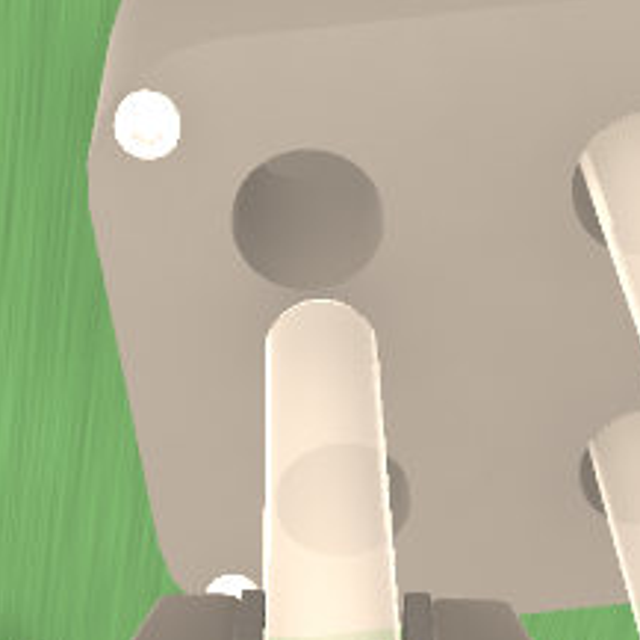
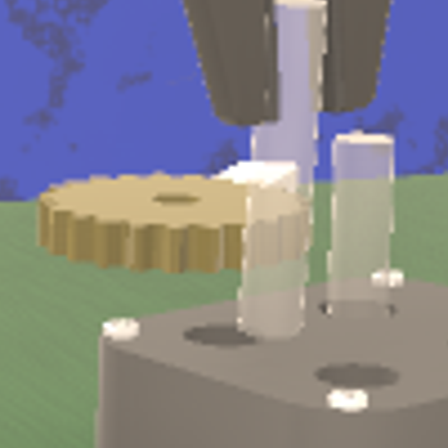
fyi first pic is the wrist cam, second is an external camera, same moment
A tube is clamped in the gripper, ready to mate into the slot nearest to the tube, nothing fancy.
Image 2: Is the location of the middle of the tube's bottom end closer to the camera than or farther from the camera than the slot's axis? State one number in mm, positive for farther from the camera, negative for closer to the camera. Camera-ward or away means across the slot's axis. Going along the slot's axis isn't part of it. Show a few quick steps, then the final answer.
Image 2: tip at [269, 330], slot at [224, 335]
Image 1: tip at [321, 341], slot at [308, 221]
Let g be the gap along the axis, d the offset away from image 2's camera, and s the offset to the right in image 2
s ≈ 6.1 mm
In image 2 it looks 0.9 mm out along the axis: 0.97 g + 0.25 d = 0.9
In image 1 it looks 9.2 mm out along the axis: 0.44 g - 0.69 d + 0.57 s = 9.2
Solving: g = 2.6 mm, d = -6.6 mm
So: -6.6
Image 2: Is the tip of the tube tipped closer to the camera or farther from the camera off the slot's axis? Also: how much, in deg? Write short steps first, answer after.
If it were straight, the tube would be seen about 76° from end-on
It's seen about 72° from end-on
Its back end leans 76 - 72 = 4° closer to the camera, so its tip points farther from the camera
So: 4 degrees farther
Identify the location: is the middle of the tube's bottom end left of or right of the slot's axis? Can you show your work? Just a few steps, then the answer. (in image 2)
Tip at [269, 330], slot at [224, 335]
Gap along the axis ≈ 2.6 mm
Pushed straight in, it lands at [269, 349]
Its miss has a component of 44.6 px right
Scale that way ≈ 7.36 px/mm
Offset = 44.6 / 7.36 = 6.1 mm
So: Right
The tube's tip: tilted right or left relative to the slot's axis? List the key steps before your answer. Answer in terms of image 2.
Tip at [269, 330]
30 mm back along its center line: [286, 113]
If it were straight, that would be at [277, 110]
The difference has a component of 8.4 px right
At about 7.53 px/mm, that's 8.4 / 7.53 = 1.1 mm
Its back end leans asin(1.1 / 30) = 2° that way, so its tip points left
So: Left
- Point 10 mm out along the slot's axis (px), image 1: [311, 284]
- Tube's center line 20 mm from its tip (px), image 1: [327, 505]
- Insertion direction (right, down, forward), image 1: [-0.05, -0.60, 0.80]
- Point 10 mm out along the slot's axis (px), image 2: [227, 264]
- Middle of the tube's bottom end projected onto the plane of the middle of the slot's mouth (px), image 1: [320, 325]
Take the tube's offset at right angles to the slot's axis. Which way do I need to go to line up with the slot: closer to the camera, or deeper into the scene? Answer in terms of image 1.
Closer to the camera.
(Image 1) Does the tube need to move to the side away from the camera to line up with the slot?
No
